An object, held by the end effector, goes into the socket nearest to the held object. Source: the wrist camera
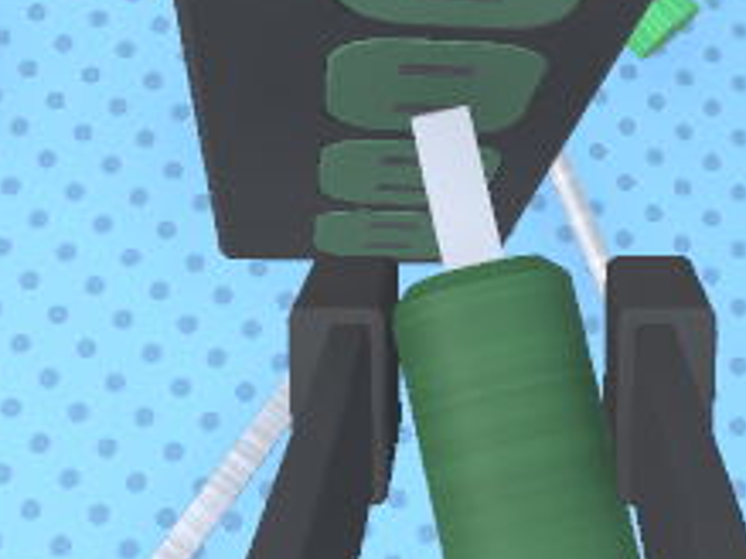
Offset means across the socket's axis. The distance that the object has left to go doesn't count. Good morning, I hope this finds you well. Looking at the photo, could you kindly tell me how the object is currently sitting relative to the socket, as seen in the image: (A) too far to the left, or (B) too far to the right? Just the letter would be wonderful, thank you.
B
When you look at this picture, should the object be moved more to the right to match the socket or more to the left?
left
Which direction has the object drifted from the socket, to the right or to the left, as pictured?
It has drifted to the right.
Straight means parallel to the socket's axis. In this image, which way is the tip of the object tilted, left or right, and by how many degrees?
Left, 13 degrees
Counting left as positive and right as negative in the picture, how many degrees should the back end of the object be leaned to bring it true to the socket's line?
13°
